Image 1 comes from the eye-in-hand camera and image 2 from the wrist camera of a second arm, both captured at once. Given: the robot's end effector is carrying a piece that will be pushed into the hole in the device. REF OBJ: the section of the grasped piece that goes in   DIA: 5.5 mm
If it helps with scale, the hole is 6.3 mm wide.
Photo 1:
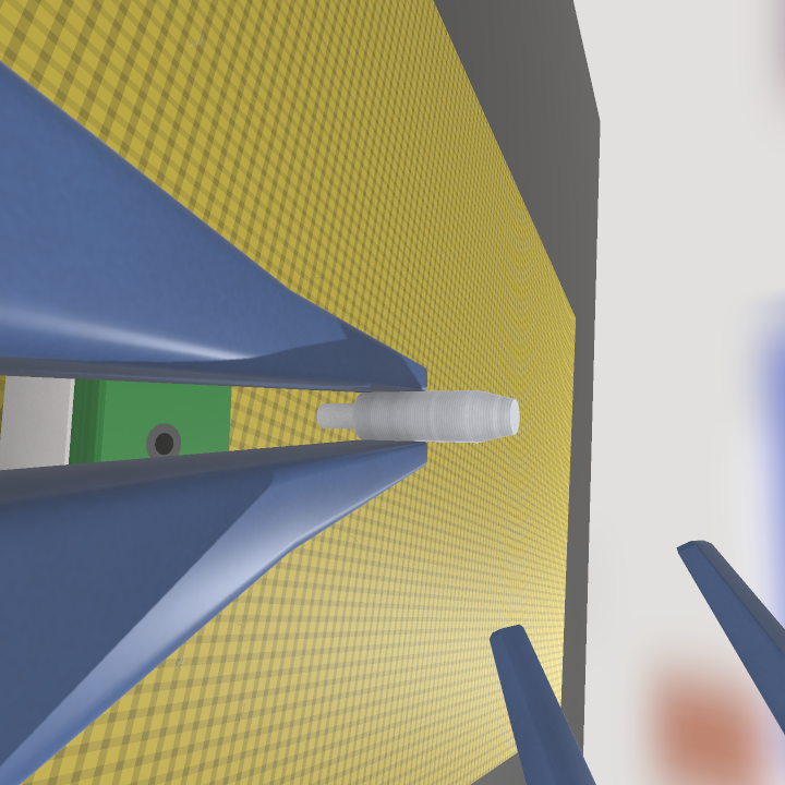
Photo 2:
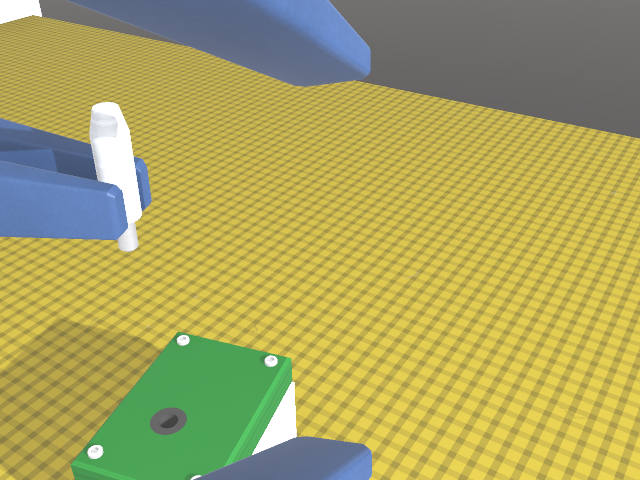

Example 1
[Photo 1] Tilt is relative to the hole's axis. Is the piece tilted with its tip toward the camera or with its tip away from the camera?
It's tilted 2° with its tip toward the camera.
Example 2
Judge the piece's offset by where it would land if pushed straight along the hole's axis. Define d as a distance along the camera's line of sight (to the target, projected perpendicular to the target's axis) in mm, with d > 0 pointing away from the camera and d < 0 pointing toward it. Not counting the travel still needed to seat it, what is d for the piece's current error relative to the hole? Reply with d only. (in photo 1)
-7.3
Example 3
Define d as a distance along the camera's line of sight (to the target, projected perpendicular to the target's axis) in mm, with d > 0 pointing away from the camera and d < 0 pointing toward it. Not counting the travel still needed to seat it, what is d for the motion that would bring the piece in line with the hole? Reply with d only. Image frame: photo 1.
7.3
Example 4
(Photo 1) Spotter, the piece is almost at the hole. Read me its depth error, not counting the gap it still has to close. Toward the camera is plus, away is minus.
+7.3 mm
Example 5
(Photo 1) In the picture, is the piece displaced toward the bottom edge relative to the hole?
No
